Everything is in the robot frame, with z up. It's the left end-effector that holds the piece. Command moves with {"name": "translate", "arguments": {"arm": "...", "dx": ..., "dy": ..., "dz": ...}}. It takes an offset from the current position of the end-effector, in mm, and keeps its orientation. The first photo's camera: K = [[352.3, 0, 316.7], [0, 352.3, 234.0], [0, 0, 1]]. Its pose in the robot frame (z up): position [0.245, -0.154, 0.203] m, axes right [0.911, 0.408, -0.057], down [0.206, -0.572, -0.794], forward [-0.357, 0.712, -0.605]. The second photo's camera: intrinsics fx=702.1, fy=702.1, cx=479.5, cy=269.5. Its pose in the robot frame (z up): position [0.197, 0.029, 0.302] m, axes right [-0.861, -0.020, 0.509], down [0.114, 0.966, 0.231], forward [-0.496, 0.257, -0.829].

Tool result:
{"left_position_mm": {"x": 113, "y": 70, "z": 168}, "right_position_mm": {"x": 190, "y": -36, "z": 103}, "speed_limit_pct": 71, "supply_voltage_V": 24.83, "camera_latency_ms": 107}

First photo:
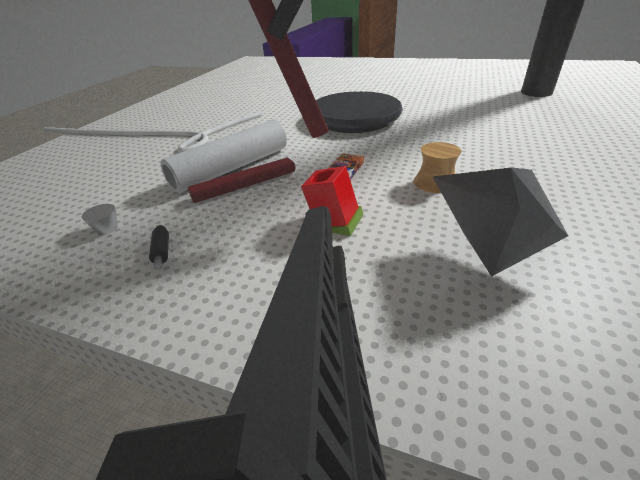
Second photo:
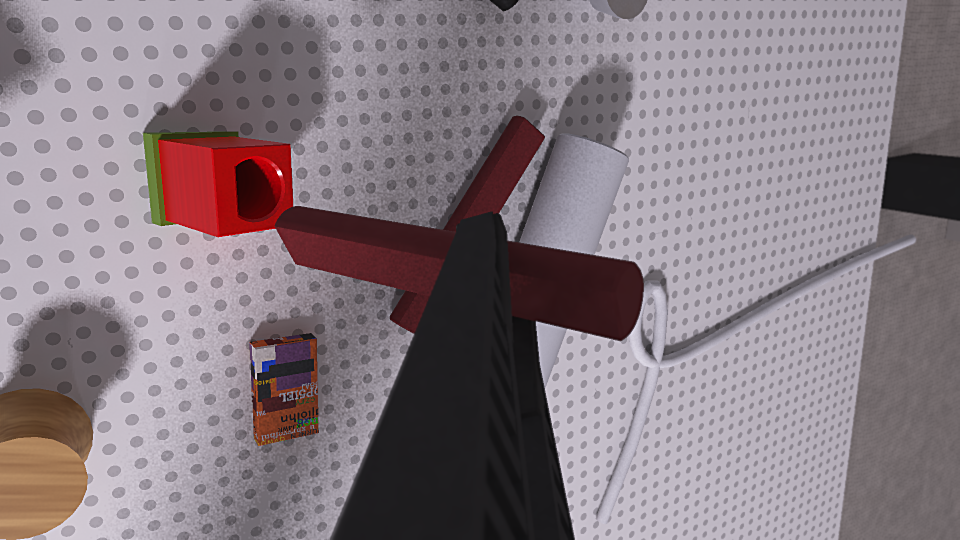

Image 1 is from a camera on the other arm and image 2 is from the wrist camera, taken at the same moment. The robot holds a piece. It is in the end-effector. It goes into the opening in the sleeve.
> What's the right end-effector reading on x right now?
190 mm
